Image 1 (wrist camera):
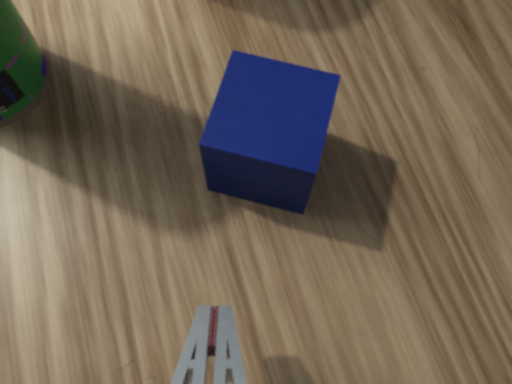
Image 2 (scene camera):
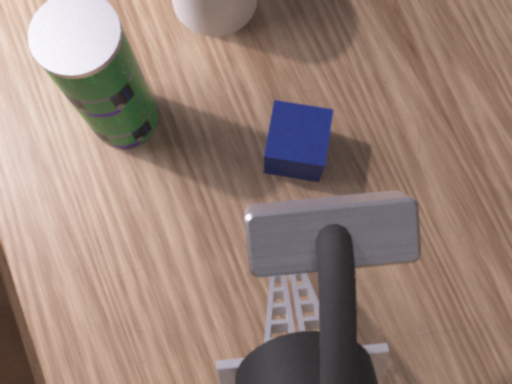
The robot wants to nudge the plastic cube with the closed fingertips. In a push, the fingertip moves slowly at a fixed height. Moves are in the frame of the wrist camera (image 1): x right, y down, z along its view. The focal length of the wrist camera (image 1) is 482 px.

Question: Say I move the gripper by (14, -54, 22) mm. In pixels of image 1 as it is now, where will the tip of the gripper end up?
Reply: (256, 156)

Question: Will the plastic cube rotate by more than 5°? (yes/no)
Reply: no

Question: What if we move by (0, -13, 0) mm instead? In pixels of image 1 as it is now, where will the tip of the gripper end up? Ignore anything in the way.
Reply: (215, 272)

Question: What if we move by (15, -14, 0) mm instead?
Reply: (258, 269)
